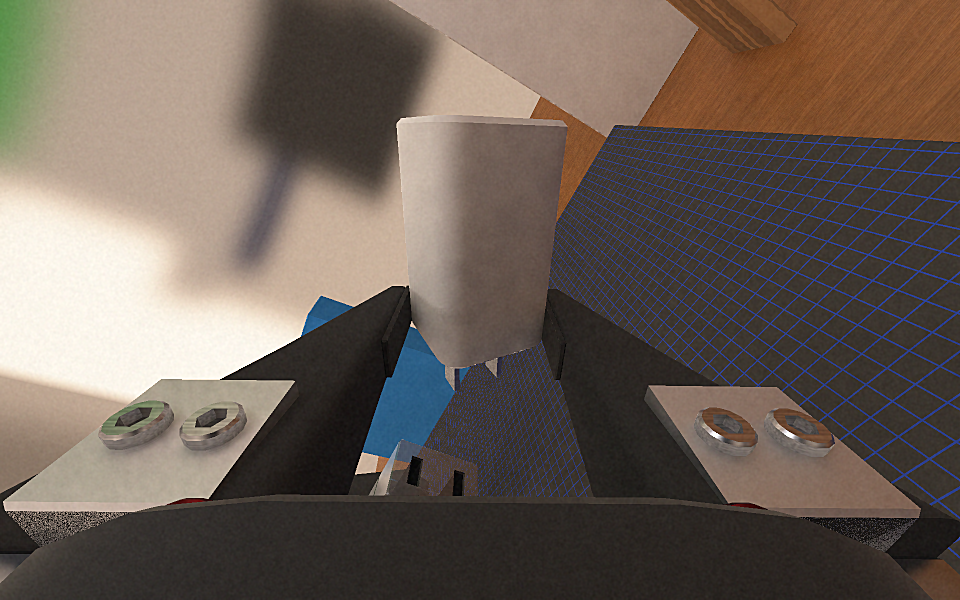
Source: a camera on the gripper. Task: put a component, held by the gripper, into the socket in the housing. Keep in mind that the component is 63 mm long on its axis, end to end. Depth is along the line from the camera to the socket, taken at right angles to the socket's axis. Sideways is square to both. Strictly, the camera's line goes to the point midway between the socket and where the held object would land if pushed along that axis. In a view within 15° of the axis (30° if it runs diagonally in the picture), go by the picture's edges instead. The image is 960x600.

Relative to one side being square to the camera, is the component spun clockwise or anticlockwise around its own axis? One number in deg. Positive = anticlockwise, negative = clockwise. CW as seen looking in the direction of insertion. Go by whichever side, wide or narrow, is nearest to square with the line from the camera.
27
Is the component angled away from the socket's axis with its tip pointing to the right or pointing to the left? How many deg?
24° right
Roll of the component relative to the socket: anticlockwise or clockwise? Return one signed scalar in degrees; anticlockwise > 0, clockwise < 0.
27
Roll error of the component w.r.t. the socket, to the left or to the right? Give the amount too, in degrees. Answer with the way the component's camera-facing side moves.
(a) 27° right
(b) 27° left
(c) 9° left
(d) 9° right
a
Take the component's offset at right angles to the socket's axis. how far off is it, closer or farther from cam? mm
farther, 13.7 mm
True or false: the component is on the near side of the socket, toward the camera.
False
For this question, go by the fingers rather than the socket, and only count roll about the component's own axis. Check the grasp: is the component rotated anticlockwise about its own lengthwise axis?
yes
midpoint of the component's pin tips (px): (473, 377)
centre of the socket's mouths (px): (437, 477)
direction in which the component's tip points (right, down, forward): [-0.02, 0.90, 0.45]
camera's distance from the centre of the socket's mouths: 10.2 cm
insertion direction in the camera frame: [-0.45, 0.80, 0.40]
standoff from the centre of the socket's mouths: 23.3 mm
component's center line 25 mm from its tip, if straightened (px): (518, 306)
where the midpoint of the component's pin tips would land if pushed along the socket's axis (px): (439, 431)
